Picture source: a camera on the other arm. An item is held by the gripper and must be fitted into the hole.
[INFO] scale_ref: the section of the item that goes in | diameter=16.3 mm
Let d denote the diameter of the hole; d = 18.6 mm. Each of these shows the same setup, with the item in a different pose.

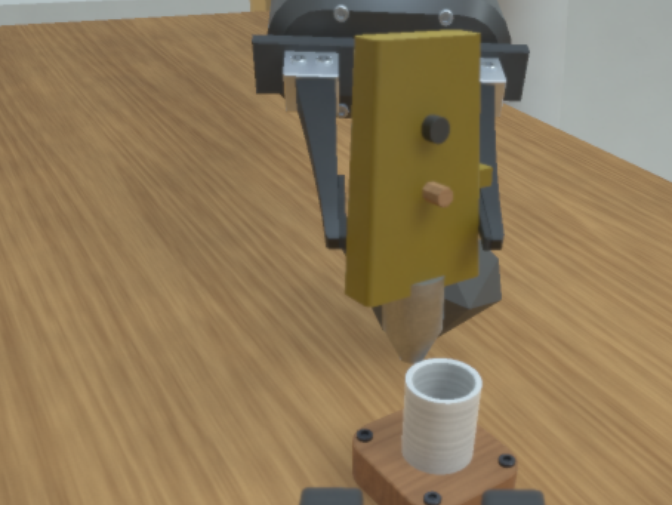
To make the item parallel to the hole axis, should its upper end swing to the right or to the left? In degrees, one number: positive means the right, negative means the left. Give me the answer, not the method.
2
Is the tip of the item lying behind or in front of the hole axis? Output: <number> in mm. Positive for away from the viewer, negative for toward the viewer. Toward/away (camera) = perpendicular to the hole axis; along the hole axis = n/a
-4.0

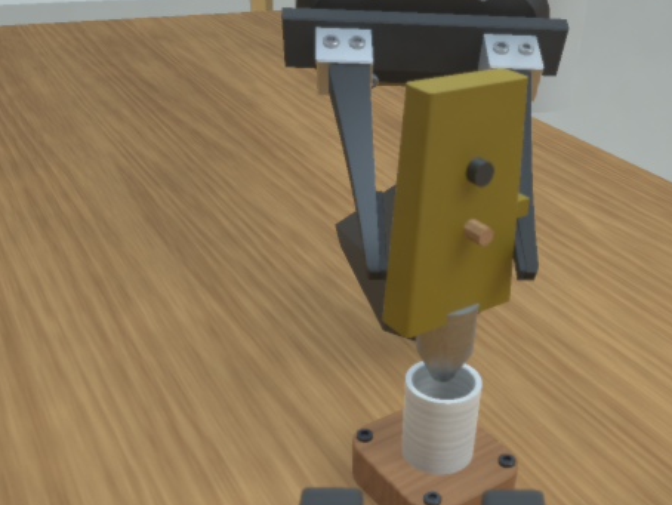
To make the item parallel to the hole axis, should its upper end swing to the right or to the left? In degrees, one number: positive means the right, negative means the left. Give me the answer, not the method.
0
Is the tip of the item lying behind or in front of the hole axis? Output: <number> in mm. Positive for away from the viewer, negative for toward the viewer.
0.8

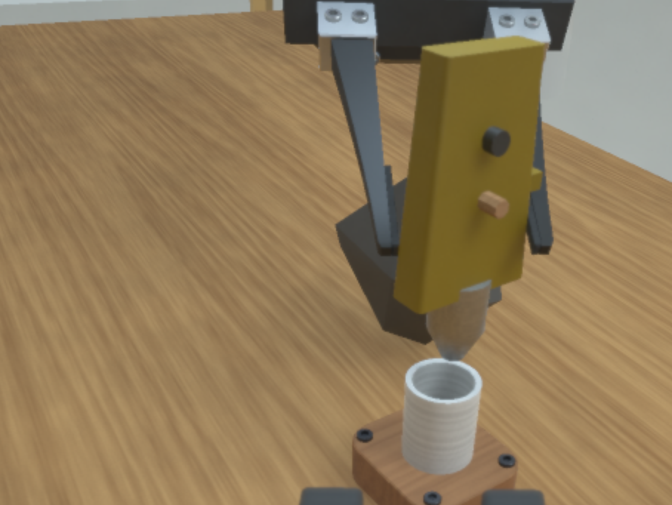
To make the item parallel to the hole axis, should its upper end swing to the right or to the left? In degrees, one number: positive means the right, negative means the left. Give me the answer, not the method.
0
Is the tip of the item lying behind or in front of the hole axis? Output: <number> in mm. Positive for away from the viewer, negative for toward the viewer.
0.5

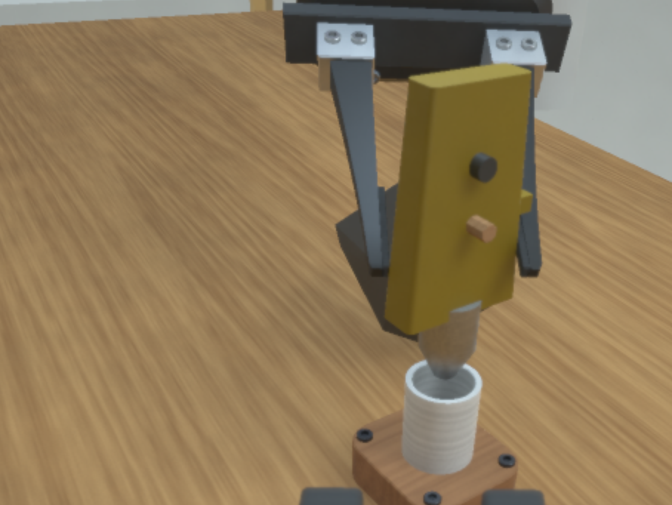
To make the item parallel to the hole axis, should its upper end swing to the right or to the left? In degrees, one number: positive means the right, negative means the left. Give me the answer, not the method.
0
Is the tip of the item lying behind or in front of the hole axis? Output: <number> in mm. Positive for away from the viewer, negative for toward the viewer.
0.0

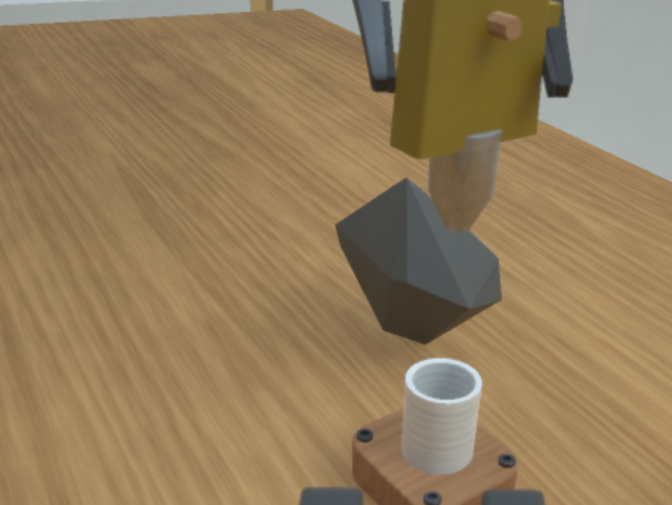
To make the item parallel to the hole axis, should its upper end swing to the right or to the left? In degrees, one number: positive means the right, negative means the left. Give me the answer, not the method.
0
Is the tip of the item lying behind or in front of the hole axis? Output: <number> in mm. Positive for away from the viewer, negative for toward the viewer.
-0.5

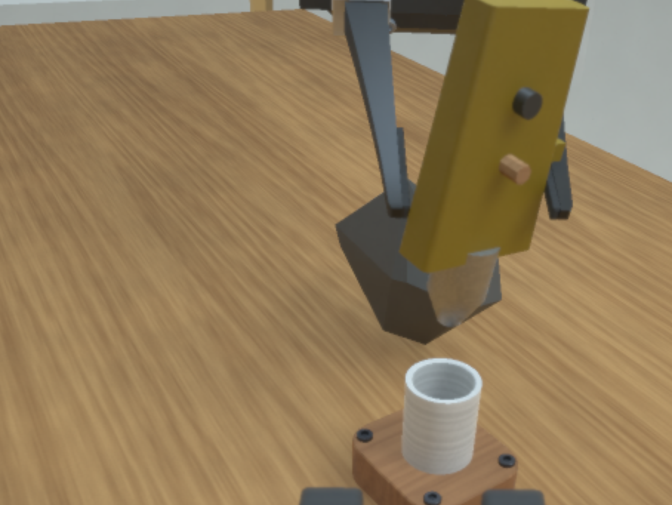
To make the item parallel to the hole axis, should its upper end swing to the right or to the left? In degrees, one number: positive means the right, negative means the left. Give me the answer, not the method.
-8
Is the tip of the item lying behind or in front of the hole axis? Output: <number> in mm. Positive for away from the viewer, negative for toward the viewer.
2.1

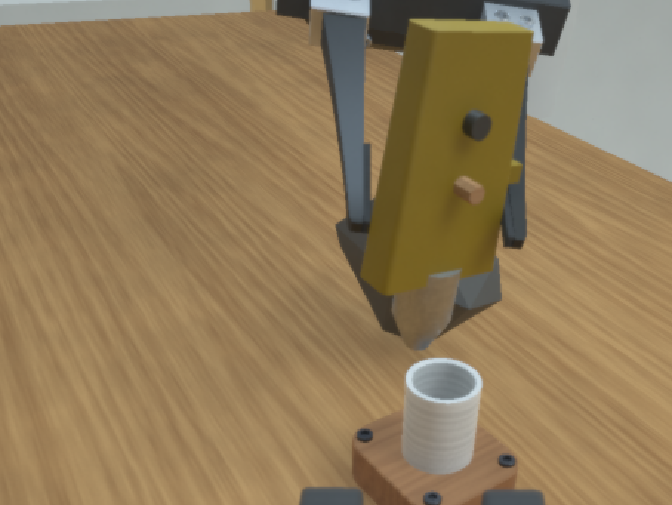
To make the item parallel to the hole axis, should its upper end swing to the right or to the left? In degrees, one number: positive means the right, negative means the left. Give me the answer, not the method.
-6
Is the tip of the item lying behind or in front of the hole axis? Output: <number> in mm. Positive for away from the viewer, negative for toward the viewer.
-1.8

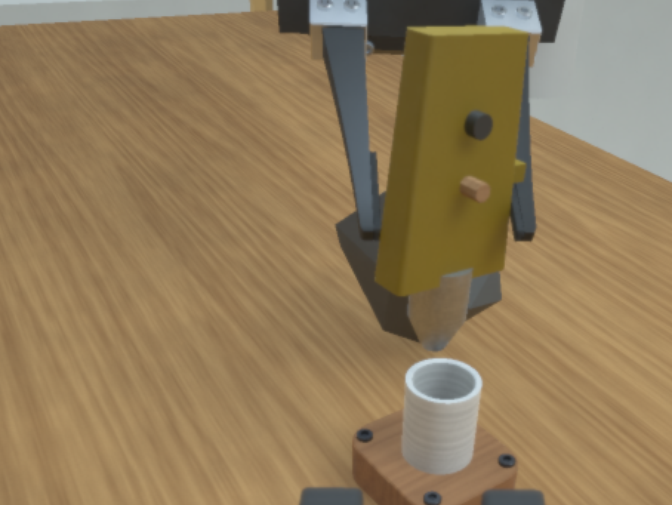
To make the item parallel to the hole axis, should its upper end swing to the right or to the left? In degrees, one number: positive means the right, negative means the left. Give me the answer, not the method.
-2
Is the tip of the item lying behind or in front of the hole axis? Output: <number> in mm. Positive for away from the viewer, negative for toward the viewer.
1.6
